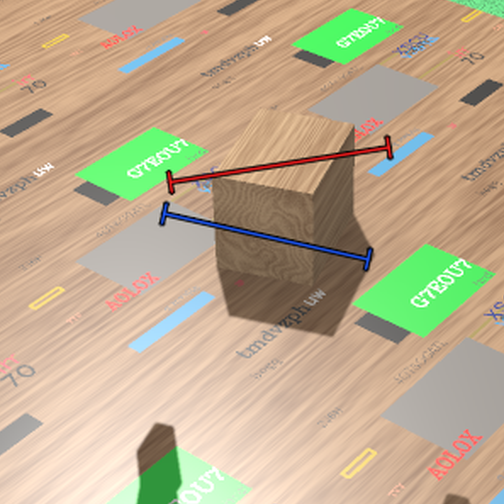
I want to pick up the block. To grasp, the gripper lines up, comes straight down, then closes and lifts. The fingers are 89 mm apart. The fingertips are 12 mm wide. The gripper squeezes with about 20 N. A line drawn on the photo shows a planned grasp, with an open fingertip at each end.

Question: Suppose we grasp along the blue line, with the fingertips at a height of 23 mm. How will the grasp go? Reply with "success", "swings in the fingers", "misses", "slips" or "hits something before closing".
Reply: success
